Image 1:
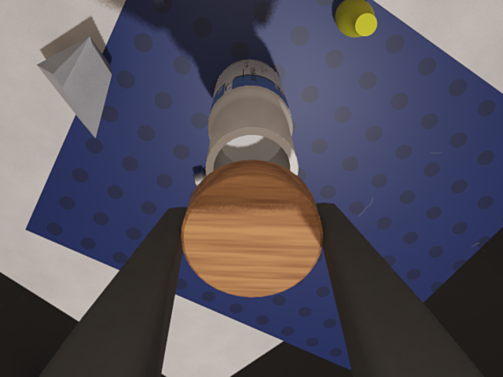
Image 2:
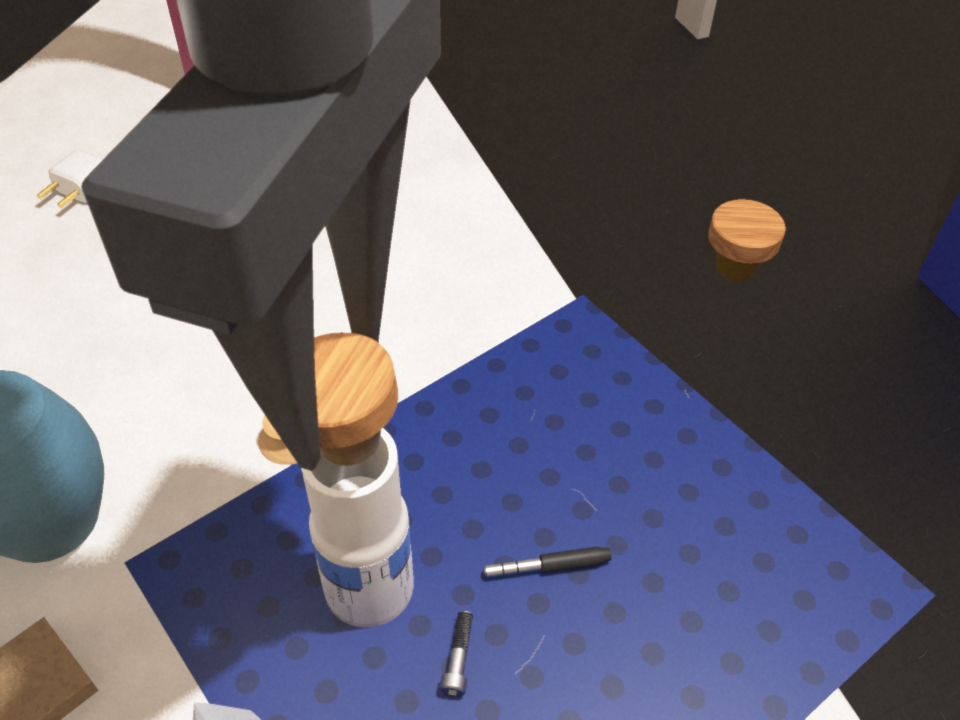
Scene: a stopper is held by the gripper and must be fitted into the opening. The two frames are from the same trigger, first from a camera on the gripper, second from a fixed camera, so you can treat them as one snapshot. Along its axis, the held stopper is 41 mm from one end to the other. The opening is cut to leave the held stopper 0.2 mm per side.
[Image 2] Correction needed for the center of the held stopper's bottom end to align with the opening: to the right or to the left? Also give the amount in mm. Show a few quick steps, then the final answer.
Leading end at [350, 440], opening at [349, 456]
Gap along the axis ≈ 12.6 mm
Pushed straight in, it lands at [352, 458]
Its miss has a component of 3.5 px to the right
Scale that way ≈ 2.41 px/mm
Offset = 3.5 / 2.41 = 1.5 mm
So: Left, 1.5 mm
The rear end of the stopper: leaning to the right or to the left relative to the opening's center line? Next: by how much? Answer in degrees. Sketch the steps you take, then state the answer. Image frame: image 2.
Leading end at [350, 440]
30 mm back along its center line: [337, 394]
If it were straight, that would be at [343, 394]
The difference has a component of 5.3 px to the left
At about 2.63 px/mm, that's 5.3 / 2.63 = 2.0 mm
Its rear end leans asin(2.0 / 30) = 4° that way, so its leading end points to the right
So: Left, 4°
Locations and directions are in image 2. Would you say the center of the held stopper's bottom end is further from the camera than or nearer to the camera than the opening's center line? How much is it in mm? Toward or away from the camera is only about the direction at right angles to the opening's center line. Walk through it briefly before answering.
Image 2: leading end at [350, 440], opening at [349, 456]
Image 1: leading end at [252, 188], opening at [252, 171]
Let g be the gap along the axis, d the offset away from image 2's camera, and s the offset to the right in image 2
s ≈ 1.5 mm
In image 2 it looks 6.5 mm out along the axis: 0.58 g + 0.82 d = 6.5
In image 1 it looks 7.2 mm out along the axis: 0.44 g - 0.46 d + 0.77 s = 7.2
Solving: g = 12.7 mm, d = -1.0 mm
So: Nearer, 1.0 mm
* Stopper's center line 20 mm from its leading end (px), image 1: [252, 211]
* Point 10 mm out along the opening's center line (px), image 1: [252, 181]
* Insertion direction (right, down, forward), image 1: [-0.02, -0.48, 0.88]
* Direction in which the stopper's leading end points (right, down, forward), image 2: [0.05, 0.65, 0.76]
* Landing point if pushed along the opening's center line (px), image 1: [251, 174]
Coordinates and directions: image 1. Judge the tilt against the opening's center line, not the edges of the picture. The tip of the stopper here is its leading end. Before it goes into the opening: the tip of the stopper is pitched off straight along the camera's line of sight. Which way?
Away from the lens
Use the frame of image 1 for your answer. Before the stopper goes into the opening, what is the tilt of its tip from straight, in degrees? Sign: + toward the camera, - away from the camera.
-4°
